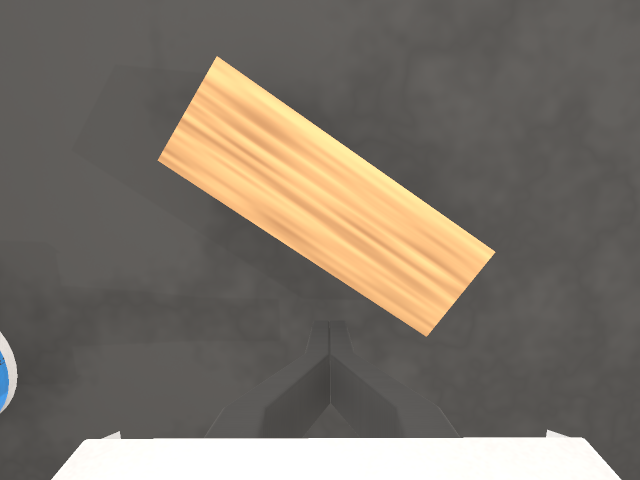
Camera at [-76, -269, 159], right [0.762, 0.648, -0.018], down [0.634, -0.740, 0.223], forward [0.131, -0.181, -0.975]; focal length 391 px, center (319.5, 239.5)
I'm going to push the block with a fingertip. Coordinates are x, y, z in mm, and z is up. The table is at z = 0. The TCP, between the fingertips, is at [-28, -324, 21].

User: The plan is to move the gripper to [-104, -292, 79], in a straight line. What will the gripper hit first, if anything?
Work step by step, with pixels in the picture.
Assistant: Path of the gripper's tip: [329, 343] to [146, 146]
Height above the table: 21 mm to 79 mm
Nothing is in the way.
Answer: Nothing

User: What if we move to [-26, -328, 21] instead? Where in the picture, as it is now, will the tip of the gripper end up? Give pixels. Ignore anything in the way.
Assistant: [324, 354]

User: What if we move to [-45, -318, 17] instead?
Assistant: [305, 303]

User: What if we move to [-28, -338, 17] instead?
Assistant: [305, 364]

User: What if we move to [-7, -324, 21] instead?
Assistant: [369, 374]

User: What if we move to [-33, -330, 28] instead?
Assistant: [307, 355]
